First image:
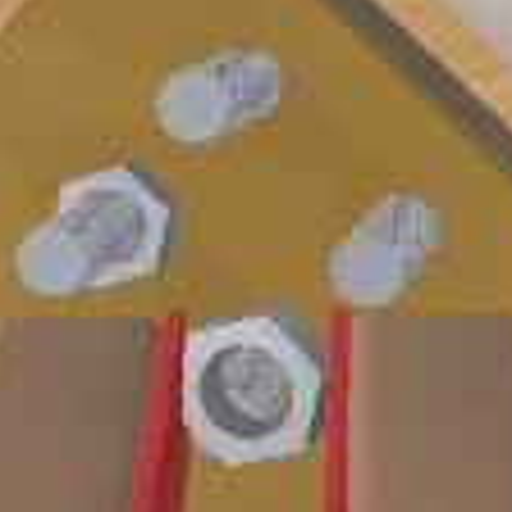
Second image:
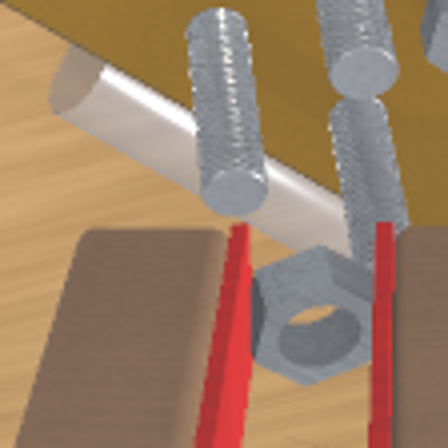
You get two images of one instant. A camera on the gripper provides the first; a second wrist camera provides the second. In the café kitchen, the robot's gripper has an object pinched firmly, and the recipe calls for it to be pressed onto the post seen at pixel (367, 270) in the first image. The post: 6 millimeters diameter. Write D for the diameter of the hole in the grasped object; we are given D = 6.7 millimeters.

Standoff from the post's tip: 17.4 mm
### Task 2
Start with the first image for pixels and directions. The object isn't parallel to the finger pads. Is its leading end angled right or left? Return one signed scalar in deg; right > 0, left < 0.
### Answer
14
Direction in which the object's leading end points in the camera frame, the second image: [-0.17, -0.65, 0.74]
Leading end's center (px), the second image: [306, 293]
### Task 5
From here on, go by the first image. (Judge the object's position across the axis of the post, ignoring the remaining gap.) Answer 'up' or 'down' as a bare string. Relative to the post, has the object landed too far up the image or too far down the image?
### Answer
down
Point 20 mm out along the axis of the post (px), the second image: [253, 361]
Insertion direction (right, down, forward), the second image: [-0.06, -0.69, 0.72]
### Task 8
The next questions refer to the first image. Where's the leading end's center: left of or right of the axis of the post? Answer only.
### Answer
Left
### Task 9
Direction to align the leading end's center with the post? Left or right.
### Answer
Right
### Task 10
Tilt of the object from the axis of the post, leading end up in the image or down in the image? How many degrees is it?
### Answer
Up, 2 degrees
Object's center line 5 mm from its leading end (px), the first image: [246, 391]
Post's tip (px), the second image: [235, 194]
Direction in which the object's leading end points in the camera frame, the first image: [0.34, -0.21, 0.92]
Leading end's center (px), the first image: [267, 374]
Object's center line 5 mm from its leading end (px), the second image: [319, 336]
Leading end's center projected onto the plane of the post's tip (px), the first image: [307, 327]
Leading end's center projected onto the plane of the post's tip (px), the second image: [286, 150]
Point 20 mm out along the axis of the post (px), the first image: [327, 318]
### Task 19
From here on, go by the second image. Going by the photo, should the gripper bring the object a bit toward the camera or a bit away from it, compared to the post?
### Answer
A bit away from the camera, 4.4 mm.
